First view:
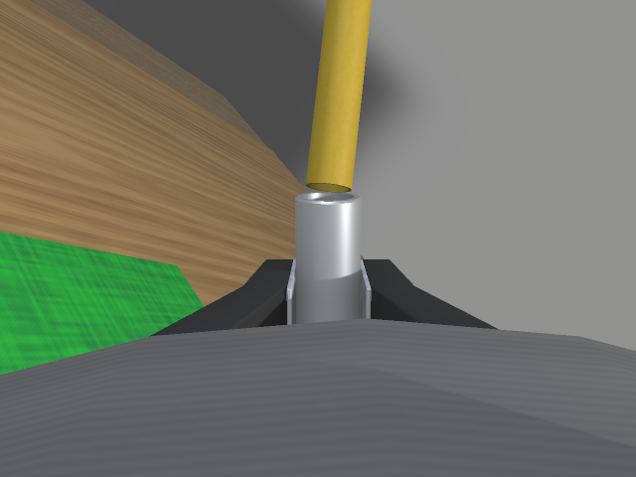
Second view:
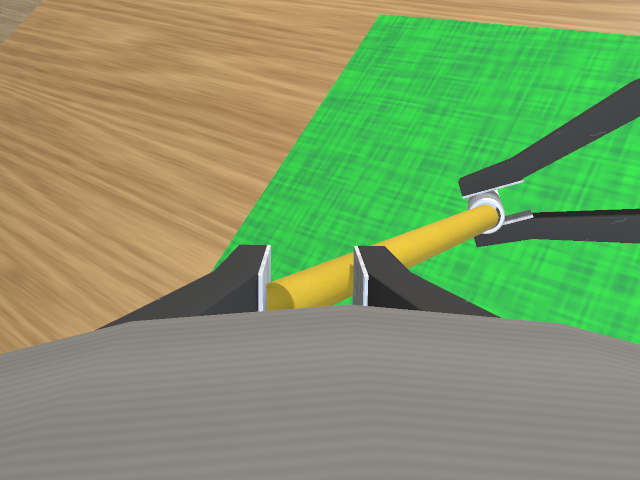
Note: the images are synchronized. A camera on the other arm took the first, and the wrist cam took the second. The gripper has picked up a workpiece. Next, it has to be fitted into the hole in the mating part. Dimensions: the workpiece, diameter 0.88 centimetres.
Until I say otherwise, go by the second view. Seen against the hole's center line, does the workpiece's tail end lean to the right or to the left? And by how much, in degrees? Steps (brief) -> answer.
Leading end at (485, 217)
50 mm back along its center line: (426, 242)
If it were straight, that would be at (489, 248)
The difference has a component of 63.8 px to the left
At about 3.79 px/mm, that's 63.8 / 3.79 = 16.8 mm
Its tail end leans asin(16.8 / 50) = 20° that way, so its leading end points to the right
Final answer: left, 20°
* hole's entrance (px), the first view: (328, 196)
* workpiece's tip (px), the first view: (328, 187)
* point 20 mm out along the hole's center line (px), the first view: (328, 87)
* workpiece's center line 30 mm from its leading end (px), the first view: (345, 36)
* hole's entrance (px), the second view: (486, 216)
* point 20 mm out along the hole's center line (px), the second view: (487, 226)
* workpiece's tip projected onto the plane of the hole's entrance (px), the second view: (485, 216)
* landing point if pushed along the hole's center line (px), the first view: (328, 196)
